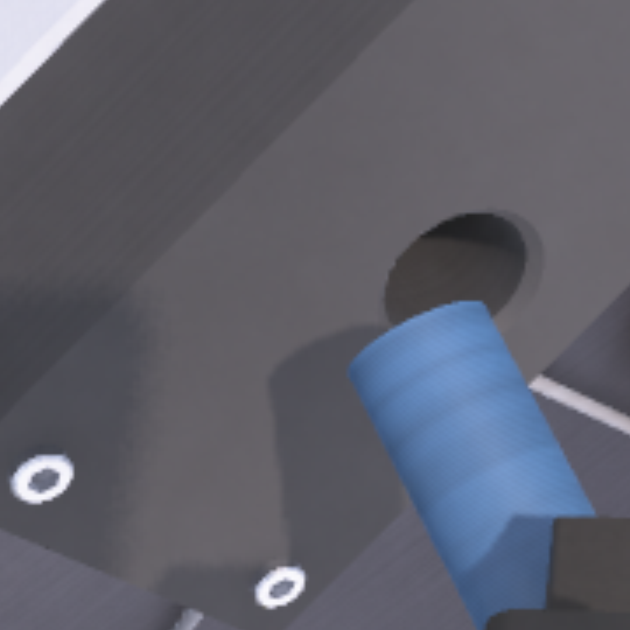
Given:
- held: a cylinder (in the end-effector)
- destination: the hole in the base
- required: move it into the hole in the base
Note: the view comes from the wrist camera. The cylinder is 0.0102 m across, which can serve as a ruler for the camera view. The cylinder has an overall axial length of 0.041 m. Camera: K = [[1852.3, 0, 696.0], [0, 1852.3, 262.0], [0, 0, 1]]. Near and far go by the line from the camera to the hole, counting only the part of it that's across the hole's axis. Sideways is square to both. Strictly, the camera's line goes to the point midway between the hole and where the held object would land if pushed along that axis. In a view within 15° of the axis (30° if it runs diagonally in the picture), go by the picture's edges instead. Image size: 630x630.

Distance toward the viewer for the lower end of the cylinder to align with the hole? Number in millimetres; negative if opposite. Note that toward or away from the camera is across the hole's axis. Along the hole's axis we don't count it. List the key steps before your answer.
Tip at [417, 340], hole at [462, 286]
Gap along the axis ≈ 14.5 mm
Pushed straight in, it lands at [329, 221]
Its miss has a component of 131.0 px toward the viewer
Scale that way ≈ 9.56 px/mm
Offset = 131.0 / 9.56 = 13.7 mm
Answer: -13.7
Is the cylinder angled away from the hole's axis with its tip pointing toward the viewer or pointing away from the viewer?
Toward
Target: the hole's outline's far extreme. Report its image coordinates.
[493, 329]
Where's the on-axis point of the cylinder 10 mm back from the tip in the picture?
[484, 470]
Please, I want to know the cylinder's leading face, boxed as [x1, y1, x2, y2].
[348, 300, 485, 380]
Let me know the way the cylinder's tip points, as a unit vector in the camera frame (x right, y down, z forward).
[-0.48, -0.84, 0.25]
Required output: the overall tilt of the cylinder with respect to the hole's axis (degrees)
28
